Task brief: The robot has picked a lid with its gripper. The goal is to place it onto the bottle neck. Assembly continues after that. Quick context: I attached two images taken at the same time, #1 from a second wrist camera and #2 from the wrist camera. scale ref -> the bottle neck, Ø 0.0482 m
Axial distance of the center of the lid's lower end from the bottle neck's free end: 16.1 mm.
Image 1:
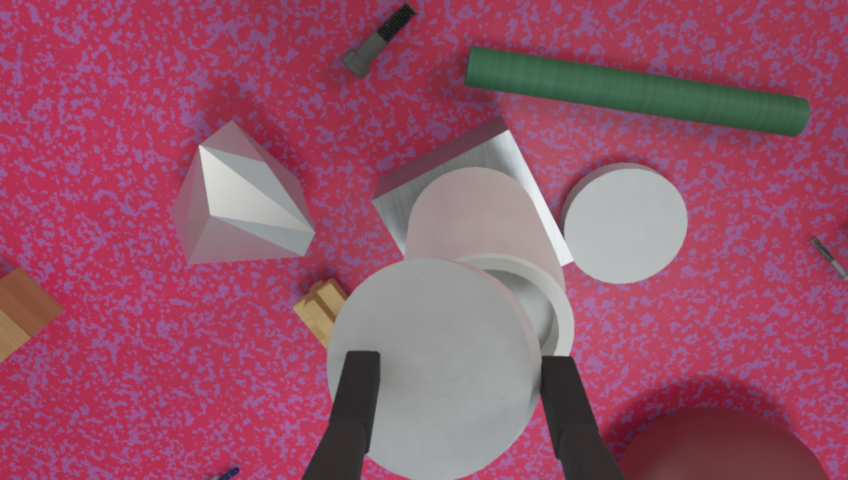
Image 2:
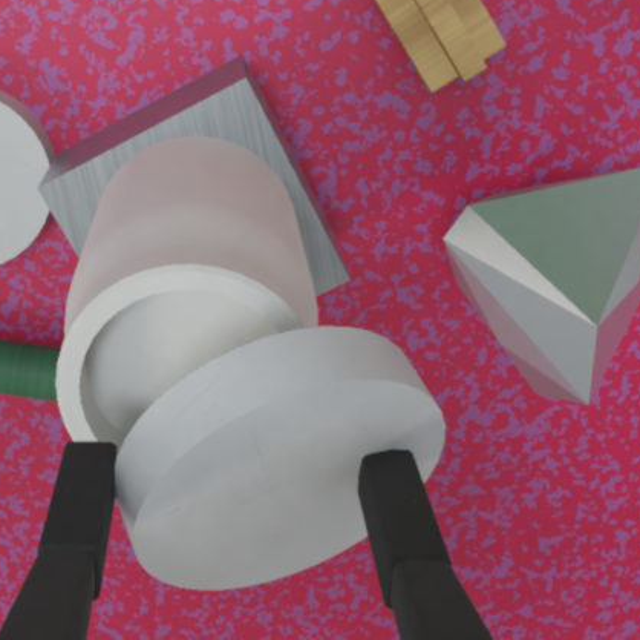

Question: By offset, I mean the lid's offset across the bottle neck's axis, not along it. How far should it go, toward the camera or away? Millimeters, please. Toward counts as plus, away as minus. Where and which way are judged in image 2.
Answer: +1 mm

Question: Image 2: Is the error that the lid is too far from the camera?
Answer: Yes

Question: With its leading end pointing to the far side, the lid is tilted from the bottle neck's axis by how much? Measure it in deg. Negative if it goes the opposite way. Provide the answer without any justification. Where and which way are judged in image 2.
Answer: -25
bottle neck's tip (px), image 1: (487, 334)
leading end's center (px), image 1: (439, 363)
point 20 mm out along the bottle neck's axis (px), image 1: (492, 373)
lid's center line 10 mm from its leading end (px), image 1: (425, 367)
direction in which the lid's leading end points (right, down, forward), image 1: [0.37, 0.07, 0.93]
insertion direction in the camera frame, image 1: [0.03, -0.34, 0.94]
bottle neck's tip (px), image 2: (188, 391)
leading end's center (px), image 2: (266, 439)
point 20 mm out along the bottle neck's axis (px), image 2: (185, 449)
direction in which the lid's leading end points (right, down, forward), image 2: [-0.32, -0.67, 0.67]
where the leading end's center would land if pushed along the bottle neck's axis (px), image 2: (262, 393)
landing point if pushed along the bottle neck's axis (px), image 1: (439, 333)
